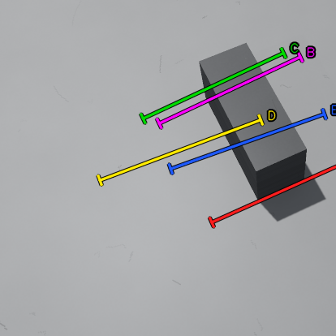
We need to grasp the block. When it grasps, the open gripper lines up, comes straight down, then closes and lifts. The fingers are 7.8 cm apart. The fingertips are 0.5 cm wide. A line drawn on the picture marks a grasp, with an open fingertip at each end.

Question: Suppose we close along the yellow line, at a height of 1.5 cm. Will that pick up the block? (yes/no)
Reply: no
